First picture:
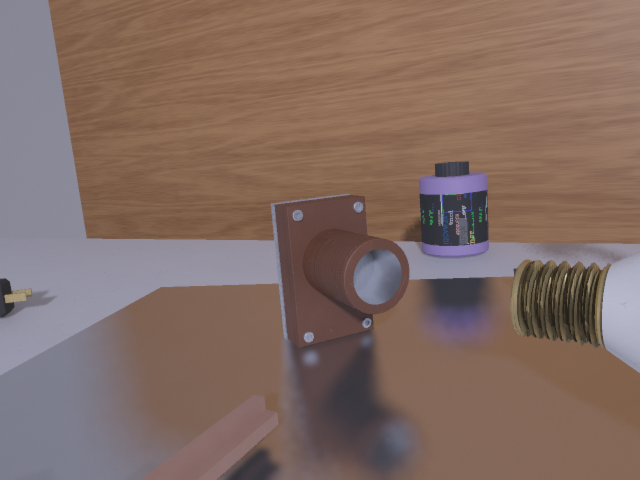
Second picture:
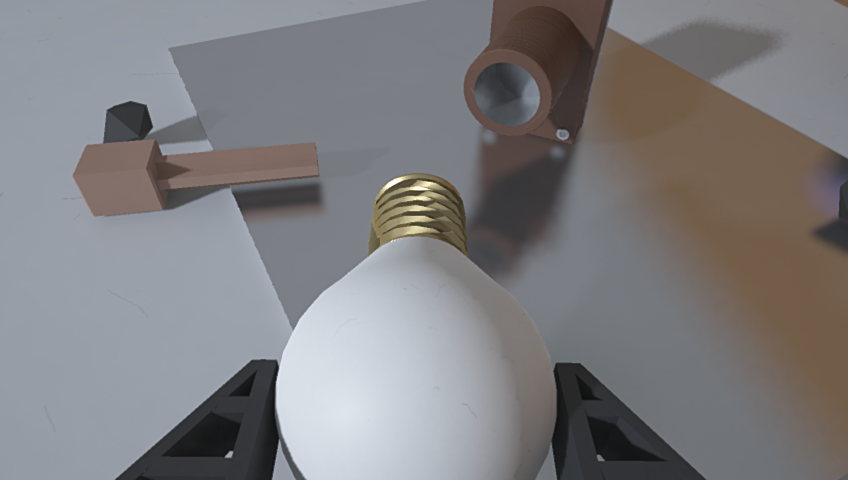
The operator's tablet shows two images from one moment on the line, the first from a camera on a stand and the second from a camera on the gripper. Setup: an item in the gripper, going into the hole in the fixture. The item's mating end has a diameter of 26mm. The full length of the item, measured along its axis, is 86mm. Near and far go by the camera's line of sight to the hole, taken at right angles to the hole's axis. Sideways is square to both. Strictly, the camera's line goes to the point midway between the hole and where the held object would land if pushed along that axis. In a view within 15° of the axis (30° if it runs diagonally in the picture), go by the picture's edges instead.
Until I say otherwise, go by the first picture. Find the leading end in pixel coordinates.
[522, 297]

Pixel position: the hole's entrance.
[378, 276]

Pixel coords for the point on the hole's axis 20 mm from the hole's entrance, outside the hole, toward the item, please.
[402, 284]

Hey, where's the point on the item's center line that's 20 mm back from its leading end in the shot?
[589, 304]

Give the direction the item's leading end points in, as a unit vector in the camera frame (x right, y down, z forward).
[-0.77, -0.04, 0.64]

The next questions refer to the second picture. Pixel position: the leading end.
[418, 207]

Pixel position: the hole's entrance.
[506, 95]

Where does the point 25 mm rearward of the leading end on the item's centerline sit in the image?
[417, 272]

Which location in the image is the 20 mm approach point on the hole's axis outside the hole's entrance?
[488, 119]

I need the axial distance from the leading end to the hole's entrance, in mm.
86.6

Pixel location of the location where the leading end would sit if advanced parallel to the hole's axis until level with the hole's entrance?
[515, 76]

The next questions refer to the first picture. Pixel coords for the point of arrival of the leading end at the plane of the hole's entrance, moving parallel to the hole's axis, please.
[381, 258]

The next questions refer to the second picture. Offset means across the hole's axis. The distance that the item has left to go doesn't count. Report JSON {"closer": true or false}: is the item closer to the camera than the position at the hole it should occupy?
{"closer": true}

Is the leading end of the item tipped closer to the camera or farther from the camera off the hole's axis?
farther

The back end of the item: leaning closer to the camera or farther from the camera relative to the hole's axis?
closer

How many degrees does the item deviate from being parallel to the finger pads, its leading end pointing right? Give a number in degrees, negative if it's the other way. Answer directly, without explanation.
0

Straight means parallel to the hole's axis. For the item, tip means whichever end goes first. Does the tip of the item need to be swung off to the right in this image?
Yes.

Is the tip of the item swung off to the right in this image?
No.
